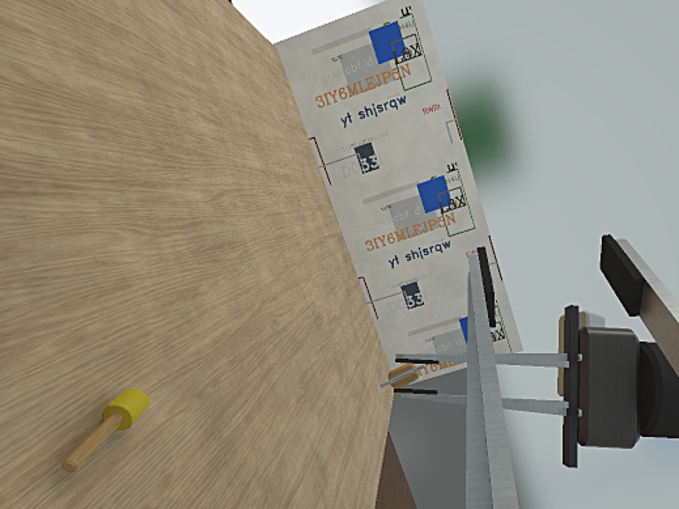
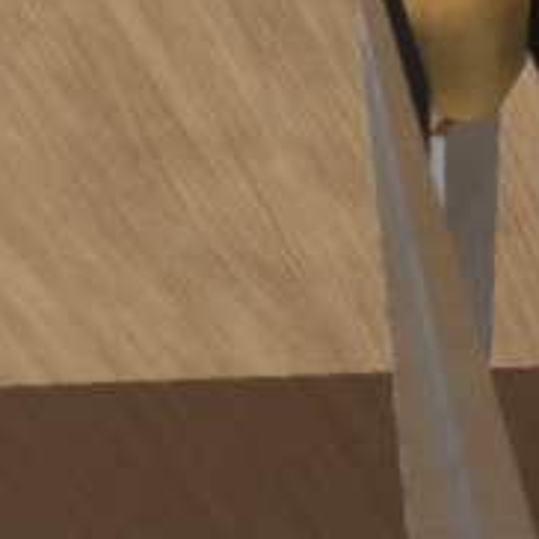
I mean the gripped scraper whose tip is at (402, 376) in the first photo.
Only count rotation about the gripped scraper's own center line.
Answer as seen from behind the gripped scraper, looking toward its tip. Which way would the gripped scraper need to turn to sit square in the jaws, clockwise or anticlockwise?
Anticlockwise
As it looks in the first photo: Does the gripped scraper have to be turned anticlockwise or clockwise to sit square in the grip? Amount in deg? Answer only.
Clockwise, 28°
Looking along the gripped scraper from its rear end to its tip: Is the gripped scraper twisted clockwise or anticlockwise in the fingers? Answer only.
Clockwise
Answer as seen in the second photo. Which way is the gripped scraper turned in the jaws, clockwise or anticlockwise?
Clockwise
